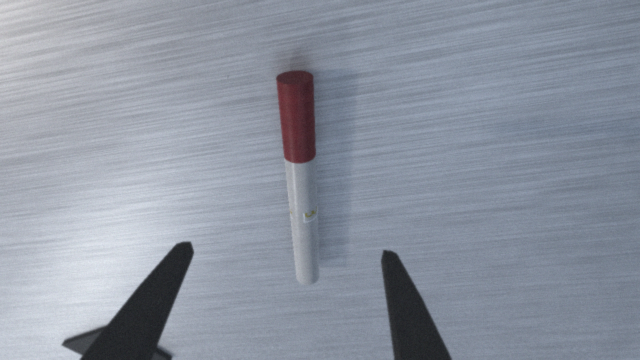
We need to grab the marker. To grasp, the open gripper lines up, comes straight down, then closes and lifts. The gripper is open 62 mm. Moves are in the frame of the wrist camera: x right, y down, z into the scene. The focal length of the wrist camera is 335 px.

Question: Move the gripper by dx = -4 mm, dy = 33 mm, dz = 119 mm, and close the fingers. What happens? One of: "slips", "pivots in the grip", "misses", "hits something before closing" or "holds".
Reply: holds

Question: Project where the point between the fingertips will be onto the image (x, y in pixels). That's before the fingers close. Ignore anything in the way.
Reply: [297, 262]

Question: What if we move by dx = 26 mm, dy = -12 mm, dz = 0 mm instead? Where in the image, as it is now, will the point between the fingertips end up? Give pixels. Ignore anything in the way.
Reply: [366, 215]

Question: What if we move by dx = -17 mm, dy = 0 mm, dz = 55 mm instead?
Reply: [262, 227]

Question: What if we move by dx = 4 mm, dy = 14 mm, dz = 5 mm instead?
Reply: [299, 288]

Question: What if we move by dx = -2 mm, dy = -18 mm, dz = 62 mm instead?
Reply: [294, 190]

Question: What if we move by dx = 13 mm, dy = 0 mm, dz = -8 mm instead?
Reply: [326, 256]

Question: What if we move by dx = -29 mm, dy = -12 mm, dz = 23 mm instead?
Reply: [219, 208]

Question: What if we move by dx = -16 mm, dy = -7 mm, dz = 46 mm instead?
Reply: [261, 215]
